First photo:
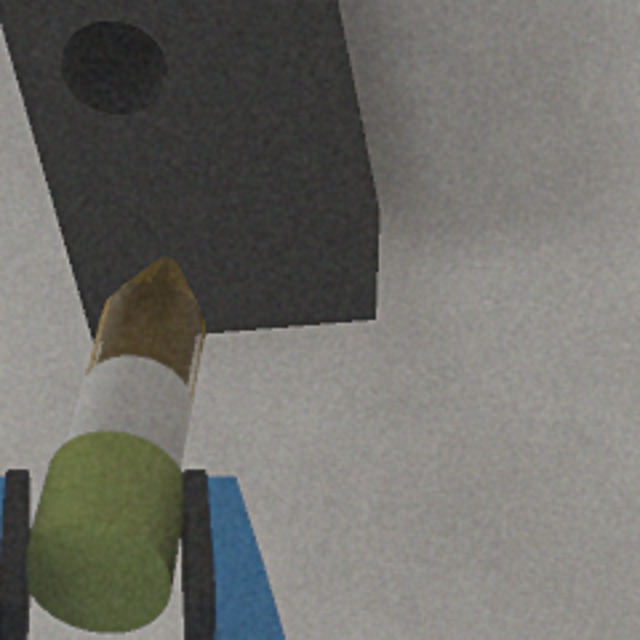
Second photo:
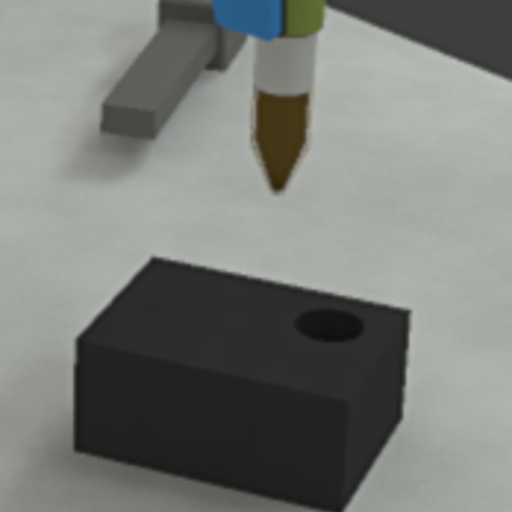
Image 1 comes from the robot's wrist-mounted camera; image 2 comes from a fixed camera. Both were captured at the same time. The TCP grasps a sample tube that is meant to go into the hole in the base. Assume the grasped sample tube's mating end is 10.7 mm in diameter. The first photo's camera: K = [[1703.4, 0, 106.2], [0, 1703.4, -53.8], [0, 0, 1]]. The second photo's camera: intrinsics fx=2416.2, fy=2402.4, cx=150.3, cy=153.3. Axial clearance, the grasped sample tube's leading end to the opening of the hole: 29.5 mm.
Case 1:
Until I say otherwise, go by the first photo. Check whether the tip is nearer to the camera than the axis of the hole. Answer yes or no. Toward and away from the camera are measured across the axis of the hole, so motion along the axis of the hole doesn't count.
no

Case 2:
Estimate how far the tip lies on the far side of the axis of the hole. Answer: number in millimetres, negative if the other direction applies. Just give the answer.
4.2

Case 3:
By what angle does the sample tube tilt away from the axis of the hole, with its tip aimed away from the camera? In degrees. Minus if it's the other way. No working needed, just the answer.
0
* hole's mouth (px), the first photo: (113, 68)
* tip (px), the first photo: (166, 267)
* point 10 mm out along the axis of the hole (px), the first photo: (100, 111)
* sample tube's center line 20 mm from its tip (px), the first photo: (138, 391)
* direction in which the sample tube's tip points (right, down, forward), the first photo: [0.17, -0.44, 0.88]
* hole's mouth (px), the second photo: (329, 325)
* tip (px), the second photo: (277, 192)
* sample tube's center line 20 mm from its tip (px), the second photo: (283, 90)
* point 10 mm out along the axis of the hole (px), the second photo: (333, 277)
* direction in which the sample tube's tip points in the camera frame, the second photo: [-0.03, 0.91, 0.41]
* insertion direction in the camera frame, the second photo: [-0.03, 0.91, 0.41]
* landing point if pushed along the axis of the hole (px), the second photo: (269, 335)
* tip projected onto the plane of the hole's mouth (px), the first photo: (198, 122)
